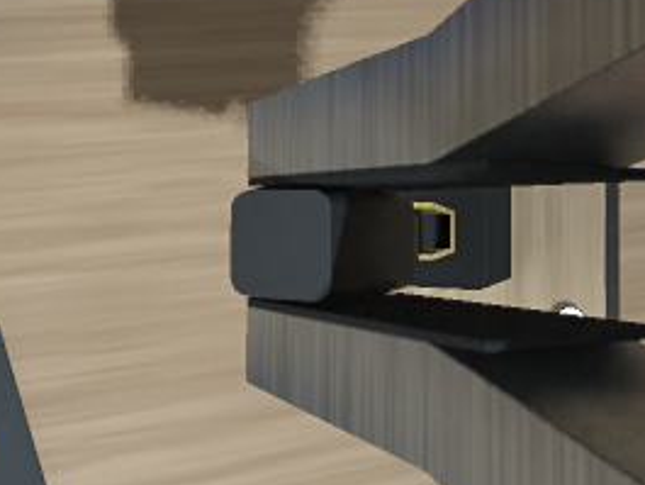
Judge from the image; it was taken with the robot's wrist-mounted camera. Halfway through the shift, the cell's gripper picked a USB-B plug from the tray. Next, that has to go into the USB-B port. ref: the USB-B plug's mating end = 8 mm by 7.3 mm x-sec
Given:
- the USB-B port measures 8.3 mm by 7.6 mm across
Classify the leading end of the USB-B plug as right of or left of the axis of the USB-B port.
right
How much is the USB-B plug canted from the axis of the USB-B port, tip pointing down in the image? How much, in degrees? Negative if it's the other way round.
0
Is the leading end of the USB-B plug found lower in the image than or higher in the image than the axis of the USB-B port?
lower
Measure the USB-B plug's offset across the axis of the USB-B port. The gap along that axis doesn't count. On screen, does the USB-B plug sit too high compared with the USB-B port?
No
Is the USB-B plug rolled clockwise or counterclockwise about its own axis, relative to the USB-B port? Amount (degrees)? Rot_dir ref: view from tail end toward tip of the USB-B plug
0 degrees
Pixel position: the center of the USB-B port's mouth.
(427, 231)
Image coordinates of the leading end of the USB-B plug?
(393, 238)
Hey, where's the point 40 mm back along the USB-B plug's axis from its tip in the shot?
(282, 244)
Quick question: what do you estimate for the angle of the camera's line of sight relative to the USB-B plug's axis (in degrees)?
15 degrees
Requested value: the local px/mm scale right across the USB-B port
5.9
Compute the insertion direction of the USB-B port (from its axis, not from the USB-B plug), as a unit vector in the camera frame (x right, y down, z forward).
[0.57, 0.03, 0.82]
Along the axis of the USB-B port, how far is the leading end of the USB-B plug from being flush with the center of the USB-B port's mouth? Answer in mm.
Can't tell exactly when looking along the axis: roughly 21 to 37 mm. A look from the side would settle it.
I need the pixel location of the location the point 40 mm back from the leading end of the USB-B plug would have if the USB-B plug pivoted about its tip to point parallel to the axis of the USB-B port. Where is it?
(283, 245)
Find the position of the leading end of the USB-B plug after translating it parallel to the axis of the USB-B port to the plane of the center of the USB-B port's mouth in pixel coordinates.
(441, 235)
